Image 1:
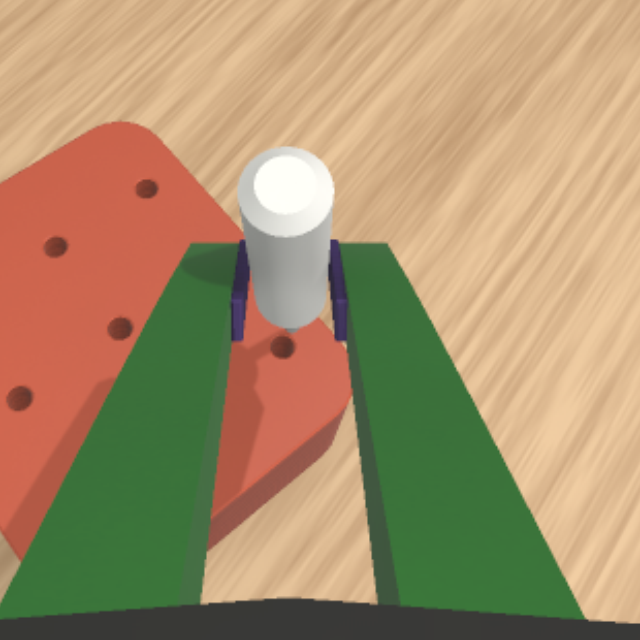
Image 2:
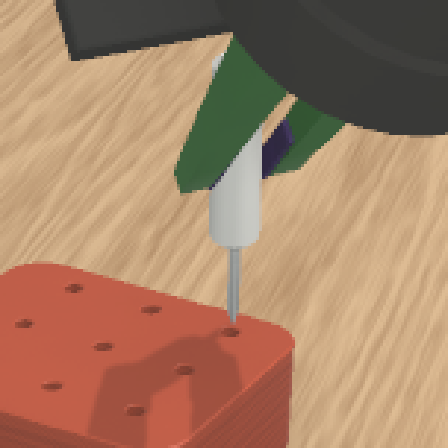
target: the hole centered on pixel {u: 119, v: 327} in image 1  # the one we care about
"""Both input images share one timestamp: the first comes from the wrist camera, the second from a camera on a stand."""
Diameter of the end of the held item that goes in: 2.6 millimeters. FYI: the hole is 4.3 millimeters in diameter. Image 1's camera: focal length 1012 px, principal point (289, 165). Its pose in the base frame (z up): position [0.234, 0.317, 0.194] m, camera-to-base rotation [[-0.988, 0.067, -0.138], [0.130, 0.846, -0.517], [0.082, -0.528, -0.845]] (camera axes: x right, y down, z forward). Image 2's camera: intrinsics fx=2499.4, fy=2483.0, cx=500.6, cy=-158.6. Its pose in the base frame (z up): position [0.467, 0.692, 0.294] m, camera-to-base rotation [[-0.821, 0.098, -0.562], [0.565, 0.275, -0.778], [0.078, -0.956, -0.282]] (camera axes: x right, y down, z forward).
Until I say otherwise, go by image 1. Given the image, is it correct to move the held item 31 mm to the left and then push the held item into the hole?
No. Swing the held item's upper end 5.6° to the right and 9.5° further from the camera, pivoting on its tip. Then make that move, and guide it straight in.
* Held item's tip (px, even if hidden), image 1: (292, 331)
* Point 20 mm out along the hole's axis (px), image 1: (112, 278)
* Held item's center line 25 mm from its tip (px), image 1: (290, 293)
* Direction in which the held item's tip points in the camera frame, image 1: [0.01, 0.38, 0.92]
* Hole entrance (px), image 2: (102, 345)
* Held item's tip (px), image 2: (232, 323)
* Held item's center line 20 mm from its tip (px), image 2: (234, 252)
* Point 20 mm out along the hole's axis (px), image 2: (106, 263)
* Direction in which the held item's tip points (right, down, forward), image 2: [-0.07, 0.89, 0.46]
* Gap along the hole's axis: 0 mm
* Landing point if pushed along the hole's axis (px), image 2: (232, 324)
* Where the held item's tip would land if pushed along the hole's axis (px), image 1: (292, 331)
